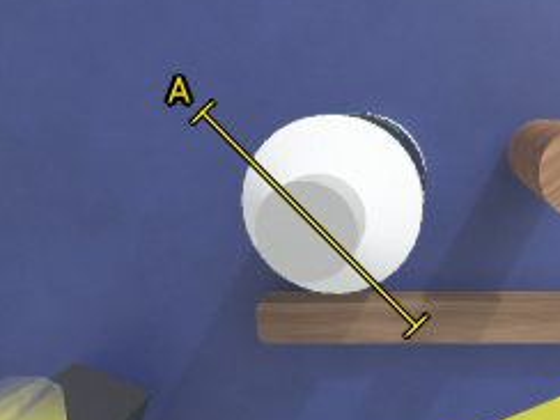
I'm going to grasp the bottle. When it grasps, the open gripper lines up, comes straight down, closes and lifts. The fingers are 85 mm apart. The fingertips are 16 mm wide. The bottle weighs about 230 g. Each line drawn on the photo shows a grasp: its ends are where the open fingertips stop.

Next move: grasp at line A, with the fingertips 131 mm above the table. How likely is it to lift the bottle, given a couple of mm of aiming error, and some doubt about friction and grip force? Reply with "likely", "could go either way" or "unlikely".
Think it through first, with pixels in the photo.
Open fingertips: (202, 112) and (416, 326)
Way in: clear.
The fingers overlap it by 10 mm from their tips.
Width at the pads: 27 mm
Once gripped, the pads press on it head-on.
Weight: about 230 g
Center of mass: (348, 192), 0 mm horizontally from the middle of where it's gripped
The pads can hold that.
Answer: likely
